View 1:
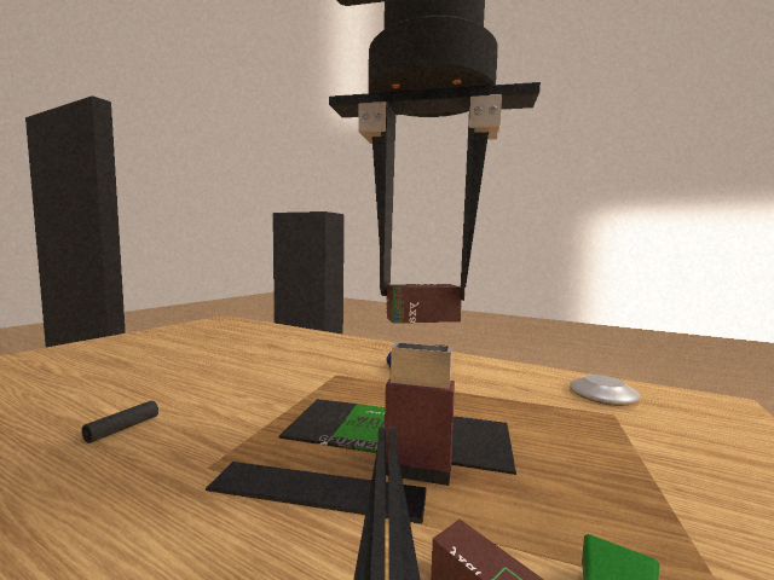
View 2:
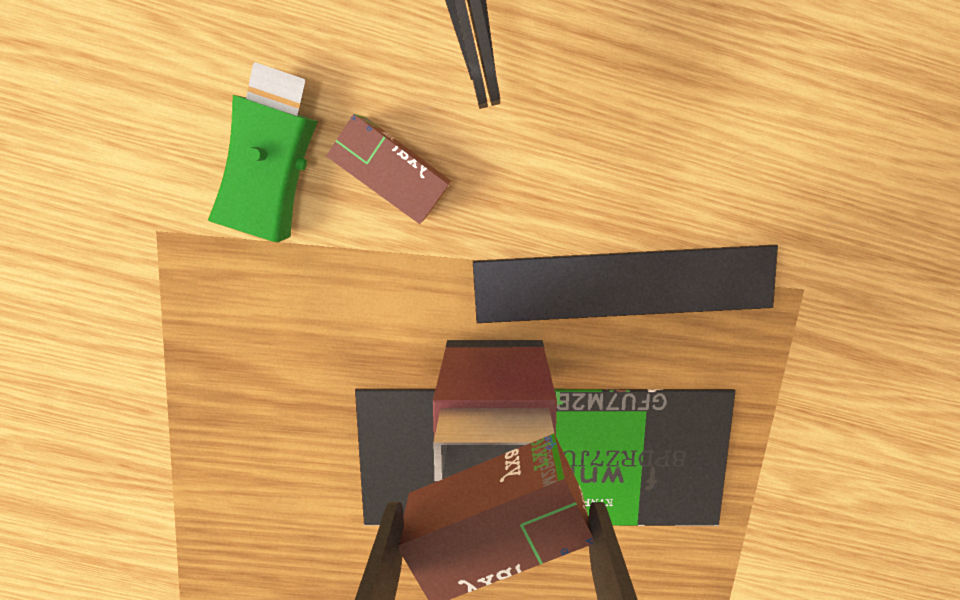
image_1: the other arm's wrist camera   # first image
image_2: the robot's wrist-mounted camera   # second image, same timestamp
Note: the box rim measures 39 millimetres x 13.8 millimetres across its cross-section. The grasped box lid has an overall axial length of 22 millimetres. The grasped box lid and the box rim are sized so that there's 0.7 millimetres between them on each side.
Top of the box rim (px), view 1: x=422, y=347
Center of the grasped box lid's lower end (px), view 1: x=422, y=319
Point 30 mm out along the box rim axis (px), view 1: x=423, y=303
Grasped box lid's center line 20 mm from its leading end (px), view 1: x=423, y=289
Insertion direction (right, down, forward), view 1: [-0.02, 0.99, 0.12]
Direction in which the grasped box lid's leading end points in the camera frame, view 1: [-0.02, 0.99, 0.12]
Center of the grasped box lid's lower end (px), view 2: x=495, y=490
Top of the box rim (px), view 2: x=494, y=461
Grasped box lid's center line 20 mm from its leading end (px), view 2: x=495, y=538
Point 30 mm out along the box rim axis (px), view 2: x=495, y=522
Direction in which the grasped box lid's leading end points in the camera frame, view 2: [-0.01, -0.26, 0.97]
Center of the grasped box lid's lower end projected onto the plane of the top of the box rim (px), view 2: x=495, y=455
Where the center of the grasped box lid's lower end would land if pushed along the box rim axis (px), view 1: x=421, y=348

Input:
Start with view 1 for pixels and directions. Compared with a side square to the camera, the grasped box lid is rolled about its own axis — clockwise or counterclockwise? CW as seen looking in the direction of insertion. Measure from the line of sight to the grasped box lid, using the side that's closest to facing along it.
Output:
Counterclockwise

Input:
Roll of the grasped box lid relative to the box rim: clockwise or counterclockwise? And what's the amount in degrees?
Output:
Counterclockwise, 25°

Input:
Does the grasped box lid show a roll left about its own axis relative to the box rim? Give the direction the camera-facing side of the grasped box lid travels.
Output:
No

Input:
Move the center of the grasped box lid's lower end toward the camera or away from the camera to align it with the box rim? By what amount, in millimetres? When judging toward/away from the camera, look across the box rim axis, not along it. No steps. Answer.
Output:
Away, 2.4 mm

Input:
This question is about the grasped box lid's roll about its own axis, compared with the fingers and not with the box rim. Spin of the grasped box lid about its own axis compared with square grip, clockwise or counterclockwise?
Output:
Counterclockwise

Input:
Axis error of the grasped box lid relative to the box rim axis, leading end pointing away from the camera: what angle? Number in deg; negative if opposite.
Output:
0

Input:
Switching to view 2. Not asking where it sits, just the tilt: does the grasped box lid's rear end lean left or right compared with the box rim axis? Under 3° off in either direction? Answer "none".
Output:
none

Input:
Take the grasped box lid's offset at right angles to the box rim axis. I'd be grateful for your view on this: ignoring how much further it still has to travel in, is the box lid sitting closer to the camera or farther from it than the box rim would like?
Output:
closer

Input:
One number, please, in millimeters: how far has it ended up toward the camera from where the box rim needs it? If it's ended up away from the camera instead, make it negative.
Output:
+2.5 mm
